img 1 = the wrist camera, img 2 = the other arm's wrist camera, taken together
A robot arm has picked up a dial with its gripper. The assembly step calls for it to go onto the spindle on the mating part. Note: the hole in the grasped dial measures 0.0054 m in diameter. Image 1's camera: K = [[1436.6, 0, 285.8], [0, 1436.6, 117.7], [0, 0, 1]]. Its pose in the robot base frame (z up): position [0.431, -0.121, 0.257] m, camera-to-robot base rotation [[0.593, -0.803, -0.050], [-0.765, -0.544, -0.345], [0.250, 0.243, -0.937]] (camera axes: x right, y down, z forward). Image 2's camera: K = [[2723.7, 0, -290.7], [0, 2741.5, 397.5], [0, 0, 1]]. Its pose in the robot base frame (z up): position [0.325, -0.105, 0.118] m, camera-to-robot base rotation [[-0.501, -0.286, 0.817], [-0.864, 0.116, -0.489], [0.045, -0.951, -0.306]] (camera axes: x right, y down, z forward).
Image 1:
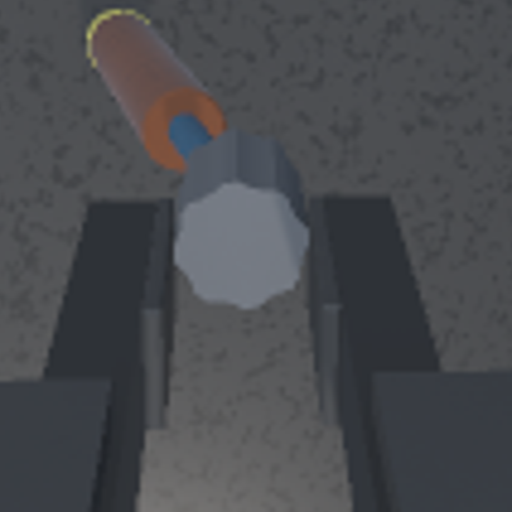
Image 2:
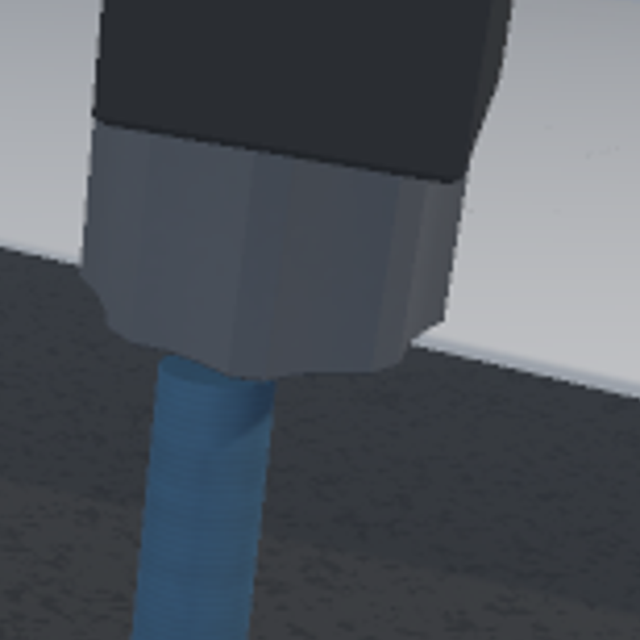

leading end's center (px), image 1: (240, 186)
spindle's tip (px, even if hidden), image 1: (217, 173)
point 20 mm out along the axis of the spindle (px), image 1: (252, 222)
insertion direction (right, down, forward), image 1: [-0.25, -0.24, 0.94]
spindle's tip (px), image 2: (217, 368)
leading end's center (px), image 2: (259, 296)
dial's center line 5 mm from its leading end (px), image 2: (272, 192)
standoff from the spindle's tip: 3 mm
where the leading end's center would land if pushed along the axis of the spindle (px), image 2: (252, 358)
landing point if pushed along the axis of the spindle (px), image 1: (235, 180)
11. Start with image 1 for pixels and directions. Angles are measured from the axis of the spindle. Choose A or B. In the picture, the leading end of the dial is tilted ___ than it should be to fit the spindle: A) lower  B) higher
B
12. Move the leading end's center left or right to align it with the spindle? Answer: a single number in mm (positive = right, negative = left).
-2
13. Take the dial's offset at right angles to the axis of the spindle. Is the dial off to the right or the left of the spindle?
It's off to the right.
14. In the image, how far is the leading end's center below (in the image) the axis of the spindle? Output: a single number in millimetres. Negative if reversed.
+1
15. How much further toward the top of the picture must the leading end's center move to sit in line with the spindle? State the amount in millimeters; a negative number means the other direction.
+1
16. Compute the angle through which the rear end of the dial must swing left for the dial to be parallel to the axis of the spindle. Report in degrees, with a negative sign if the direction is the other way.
-12
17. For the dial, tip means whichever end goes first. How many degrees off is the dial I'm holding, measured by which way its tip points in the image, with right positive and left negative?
12°
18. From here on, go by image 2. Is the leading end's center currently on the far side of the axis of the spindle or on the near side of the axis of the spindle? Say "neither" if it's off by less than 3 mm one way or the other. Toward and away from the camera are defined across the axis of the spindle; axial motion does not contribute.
neither
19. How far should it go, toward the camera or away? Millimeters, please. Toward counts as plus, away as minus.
+2 mm
